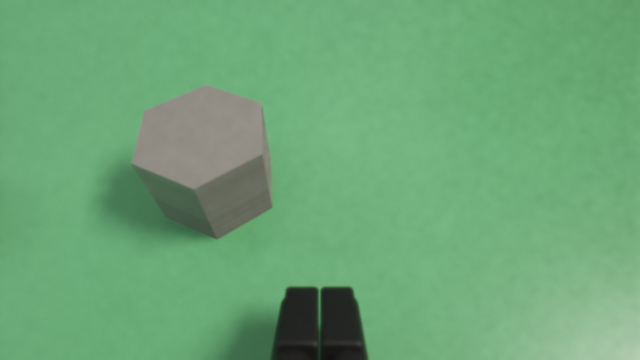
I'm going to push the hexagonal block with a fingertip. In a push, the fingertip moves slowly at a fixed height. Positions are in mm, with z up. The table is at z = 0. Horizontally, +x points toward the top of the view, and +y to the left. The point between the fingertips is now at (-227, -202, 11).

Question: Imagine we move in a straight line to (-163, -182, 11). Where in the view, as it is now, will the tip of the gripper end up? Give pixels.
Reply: (264, 138)

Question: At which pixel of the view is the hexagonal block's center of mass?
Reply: (211, 161)

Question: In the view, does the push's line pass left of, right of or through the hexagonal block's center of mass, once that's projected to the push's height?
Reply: Right of it

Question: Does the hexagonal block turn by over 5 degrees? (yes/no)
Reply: yes

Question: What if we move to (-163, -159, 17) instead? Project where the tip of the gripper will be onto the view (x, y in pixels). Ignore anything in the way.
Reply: (195, 126)

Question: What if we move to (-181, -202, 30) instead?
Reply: (319, 139)

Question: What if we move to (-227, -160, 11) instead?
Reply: (157, 320)
